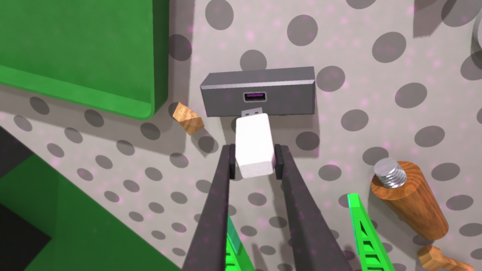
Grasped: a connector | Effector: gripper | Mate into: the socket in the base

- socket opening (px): [254, 97]
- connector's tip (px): [252, 112]
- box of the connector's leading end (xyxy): [241, 106, 263, 117]
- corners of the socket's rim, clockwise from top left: [244, 93], [264, 92], [265, 100], [245, 101]
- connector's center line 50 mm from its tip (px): [256, 169]
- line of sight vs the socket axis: 27°
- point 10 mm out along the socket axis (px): [252, 104]
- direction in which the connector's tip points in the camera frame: [0.00, -0.54, 0.84]
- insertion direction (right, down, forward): [0.18, -0.56, 0.81]
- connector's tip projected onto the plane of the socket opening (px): [254, 104]
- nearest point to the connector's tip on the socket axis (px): [252, 104]
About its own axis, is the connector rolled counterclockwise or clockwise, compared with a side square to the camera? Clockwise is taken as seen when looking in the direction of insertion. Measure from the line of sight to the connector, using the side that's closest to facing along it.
counterclockwise
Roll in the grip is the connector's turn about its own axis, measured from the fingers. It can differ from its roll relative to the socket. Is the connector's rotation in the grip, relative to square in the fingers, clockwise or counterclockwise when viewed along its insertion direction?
Counterclockwise
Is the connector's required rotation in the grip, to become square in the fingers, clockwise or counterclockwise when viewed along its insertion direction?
Clockwise
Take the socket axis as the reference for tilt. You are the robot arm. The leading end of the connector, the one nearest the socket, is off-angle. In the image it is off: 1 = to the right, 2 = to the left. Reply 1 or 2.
2
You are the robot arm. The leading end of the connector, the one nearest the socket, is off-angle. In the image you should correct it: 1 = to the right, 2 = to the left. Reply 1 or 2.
1
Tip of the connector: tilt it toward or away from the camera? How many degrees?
Toward, 4°
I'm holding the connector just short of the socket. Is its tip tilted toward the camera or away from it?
Away from the camera.
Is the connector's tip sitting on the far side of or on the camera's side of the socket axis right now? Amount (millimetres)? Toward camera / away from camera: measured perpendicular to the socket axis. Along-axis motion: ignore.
far side, 4.6 mm
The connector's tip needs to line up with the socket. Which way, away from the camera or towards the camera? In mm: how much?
towards, 4.6 mm
